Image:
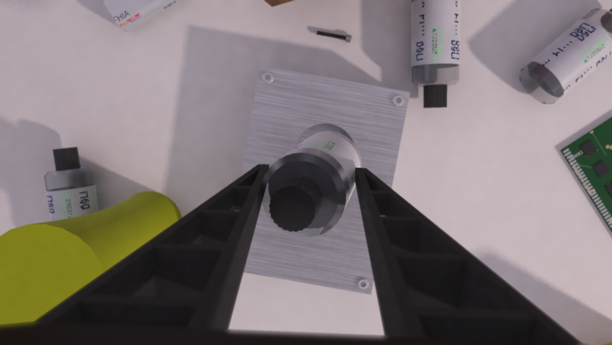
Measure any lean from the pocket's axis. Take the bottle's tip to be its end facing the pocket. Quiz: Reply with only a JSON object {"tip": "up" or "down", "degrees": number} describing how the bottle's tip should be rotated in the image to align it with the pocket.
{"tip": "down", "degrees": 7}
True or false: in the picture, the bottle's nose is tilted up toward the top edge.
True
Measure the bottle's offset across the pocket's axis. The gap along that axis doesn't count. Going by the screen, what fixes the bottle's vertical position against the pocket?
Bring it lower
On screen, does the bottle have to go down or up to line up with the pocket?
Down
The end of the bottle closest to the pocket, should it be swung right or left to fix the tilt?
It should be swung left.
